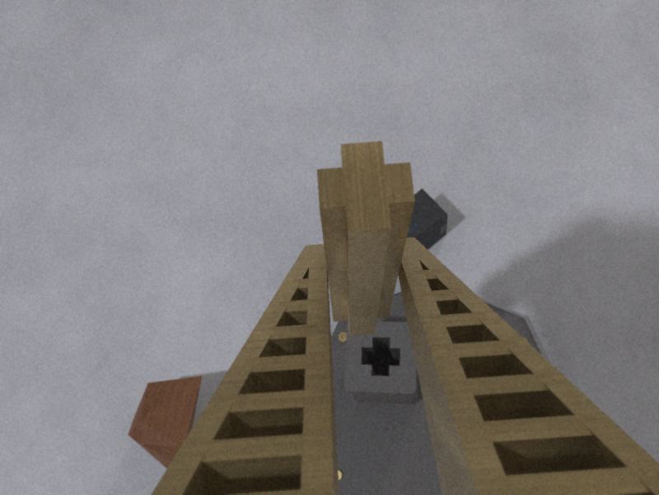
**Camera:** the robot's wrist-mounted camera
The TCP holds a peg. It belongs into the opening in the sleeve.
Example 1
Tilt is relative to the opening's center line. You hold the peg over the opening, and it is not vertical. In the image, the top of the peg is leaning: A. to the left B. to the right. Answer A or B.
B
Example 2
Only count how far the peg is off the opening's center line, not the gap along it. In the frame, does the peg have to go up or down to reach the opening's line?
It has to go up in the frame.
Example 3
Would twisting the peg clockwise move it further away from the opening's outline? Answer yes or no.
No
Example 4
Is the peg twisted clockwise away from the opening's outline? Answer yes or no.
No
